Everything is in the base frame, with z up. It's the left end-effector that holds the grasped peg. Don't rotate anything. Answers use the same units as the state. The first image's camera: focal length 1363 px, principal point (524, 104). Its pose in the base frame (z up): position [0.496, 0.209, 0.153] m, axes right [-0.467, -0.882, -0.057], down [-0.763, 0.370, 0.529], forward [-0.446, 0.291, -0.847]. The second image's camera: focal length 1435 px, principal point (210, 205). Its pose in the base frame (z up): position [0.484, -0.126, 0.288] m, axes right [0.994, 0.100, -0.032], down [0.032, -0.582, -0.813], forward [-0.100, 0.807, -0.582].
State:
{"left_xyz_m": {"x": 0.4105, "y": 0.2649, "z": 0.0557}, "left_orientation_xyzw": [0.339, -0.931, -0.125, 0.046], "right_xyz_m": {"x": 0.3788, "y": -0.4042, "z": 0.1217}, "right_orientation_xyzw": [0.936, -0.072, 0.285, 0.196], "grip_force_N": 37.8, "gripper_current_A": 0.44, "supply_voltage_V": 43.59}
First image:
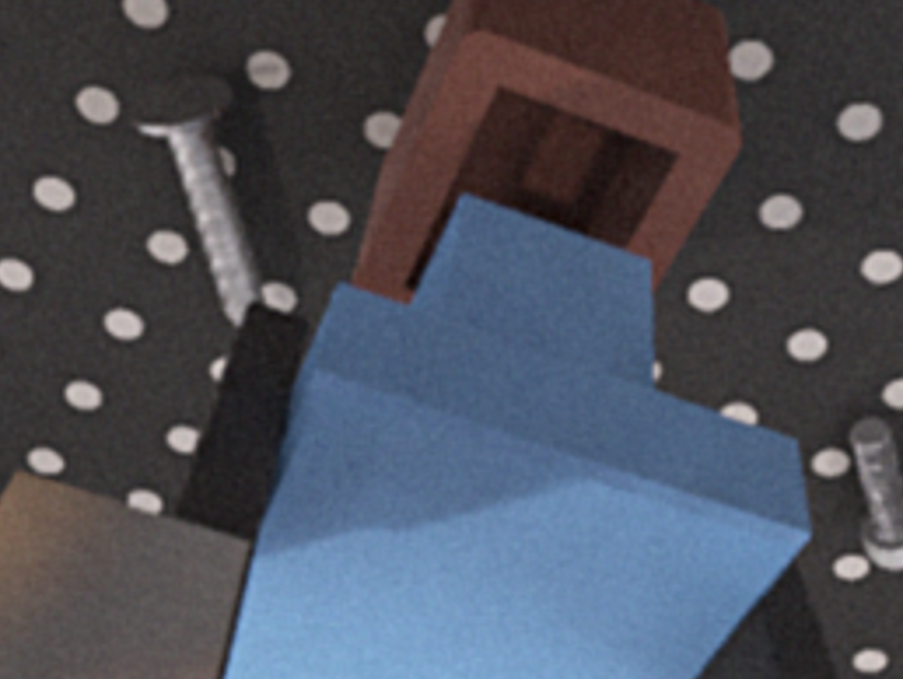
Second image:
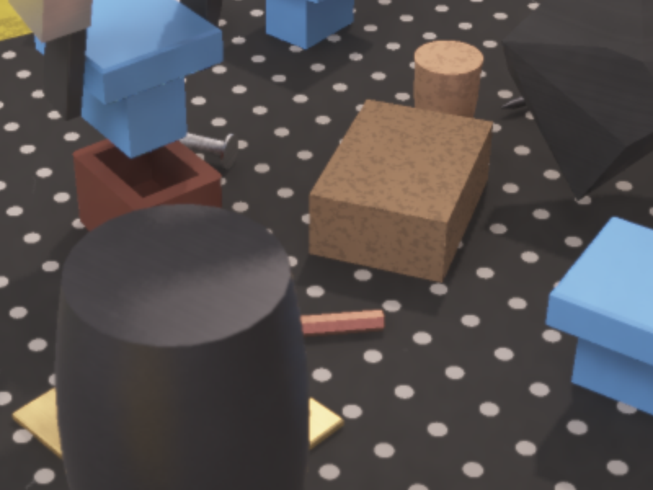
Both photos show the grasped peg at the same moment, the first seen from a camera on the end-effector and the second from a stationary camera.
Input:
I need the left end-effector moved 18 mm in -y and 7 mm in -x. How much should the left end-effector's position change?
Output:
{"x": -0.0070, "y": -0.0180, "z": 0.0000}
